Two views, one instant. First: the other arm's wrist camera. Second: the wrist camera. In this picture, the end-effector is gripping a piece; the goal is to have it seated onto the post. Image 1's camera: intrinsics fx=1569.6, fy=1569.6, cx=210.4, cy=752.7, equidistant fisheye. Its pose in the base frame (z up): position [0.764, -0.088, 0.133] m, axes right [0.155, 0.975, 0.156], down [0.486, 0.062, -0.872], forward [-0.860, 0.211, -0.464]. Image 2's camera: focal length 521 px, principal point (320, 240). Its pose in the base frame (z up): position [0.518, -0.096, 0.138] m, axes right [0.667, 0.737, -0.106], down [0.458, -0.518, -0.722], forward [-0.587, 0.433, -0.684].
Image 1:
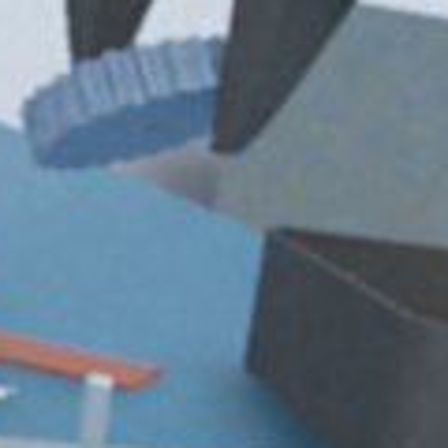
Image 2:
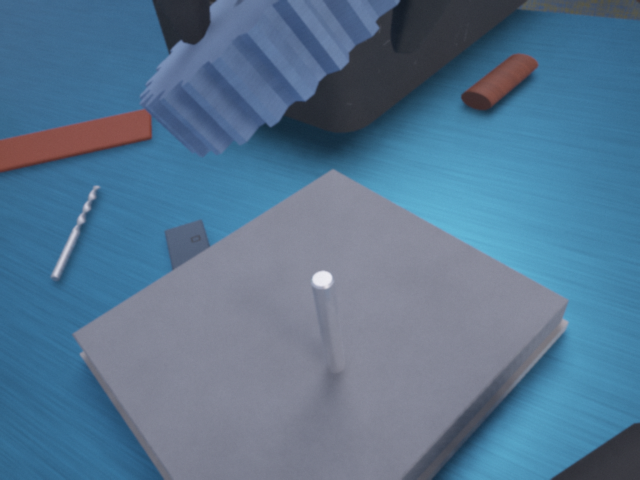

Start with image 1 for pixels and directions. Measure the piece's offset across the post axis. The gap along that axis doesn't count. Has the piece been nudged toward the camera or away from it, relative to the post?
Away from it
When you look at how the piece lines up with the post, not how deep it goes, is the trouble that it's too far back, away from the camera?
Yes
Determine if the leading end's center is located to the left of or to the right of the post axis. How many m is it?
0.0022 m right
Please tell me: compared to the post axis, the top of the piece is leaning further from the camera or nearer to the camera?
Further
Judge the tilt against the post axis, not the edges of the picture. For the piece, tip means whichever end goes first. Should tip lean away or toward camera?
away
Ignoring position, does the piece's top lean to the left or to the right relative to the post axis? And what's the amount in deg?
24 deg left
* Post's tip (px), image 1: (99, 378)
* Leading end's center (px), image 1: (147, 129)
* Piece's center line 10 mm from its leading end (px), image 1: (133, 84)
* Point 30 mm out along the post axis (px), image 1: (120, 236)
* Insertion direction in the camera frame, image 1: [-0.16, 0.87, 0.46]
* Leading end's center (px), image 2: (291, 50)
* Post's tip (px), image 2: (322, 278)
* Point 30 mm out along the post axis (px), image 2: (305, 171)
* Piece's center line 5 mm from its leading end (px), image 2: (271, 25)
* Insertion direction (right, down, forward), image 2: [0.11, 0.72, 0.68]
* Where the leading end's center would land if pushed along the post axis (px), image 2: (323, 267)
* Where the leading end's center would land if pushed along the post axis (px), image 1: (111, 376)
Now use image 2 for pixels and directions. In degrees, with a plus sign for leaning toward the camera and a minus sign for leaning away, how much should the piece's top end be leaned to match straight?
+6°
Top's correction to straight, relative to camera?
6° toward the camera.
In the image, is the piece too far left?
No
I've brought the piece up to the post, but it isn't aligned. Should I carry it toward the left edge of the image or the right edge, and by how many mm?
The left edge, 0.7 mm
